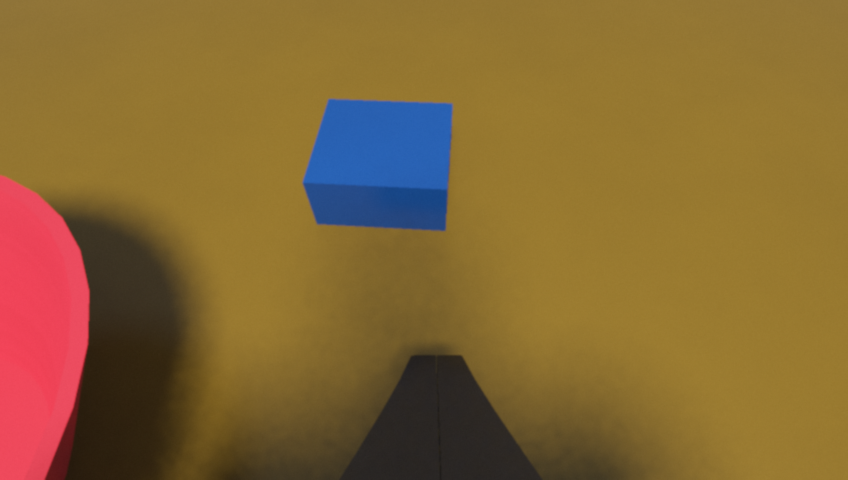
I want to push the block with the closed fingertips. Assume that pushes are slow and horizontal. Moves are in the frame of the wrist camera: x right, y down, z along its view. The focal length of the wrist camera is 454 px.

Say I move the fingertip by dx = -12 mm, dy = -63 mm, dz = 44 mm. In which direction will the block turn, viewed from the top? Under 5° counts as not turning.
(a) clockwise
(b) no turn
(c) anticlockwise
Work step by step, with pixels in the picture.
The push goes from (436, 361) to (401, 160).
In the picture, it goes mostly up.
The center of mass is at (385, 163). Projected to the push's height, it's at (384, 157).
The push's line passes right of the center of mass.
Pushing up, right of the center of mass, turns it counterclockwise.
Answer: c
